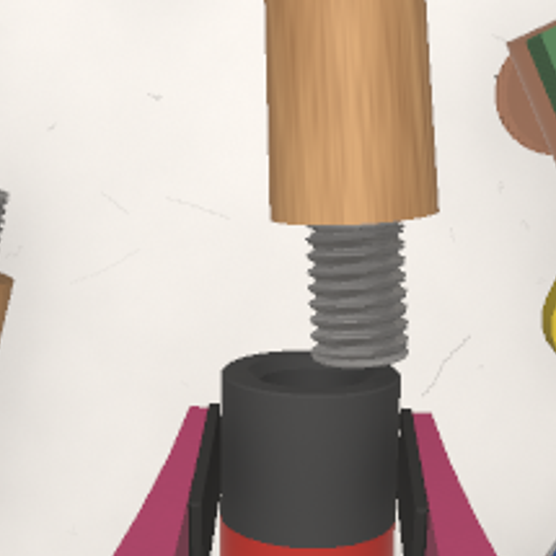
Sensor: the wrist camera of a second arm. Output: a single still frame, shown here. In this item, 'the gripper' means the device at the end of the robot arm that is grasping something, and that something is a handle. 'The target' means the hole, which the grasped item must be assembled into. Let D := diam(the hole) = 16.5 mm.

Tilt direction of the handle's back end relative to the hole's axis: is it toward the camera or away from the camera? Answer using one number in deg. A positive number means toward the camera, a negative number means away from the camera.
-0.3

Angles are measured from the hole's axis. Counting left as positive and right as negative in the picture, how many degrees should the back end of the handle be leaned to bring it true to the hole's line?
-4.2°

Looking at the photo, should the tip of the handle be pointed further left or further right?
It should be pointed further left.

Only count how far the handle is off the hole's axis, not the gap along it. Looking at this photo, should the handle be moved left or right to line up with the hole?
It should be moved left.

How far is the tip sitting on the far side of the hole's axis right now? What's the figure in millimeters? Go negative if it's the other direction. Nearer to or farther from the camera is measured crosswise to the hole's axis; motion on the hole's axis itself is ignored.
2.4
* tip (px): x=360, y=357
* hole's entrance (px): x=310, y=370
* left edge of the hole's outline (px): x=259, y=369
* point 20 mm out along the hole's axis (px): x=313, y=245
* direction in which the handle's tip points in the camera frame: [0.06, 0.98, 0.19]
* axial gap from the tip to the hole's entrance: 1.9 mm
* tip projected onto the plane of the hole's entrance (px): x=360, y=368
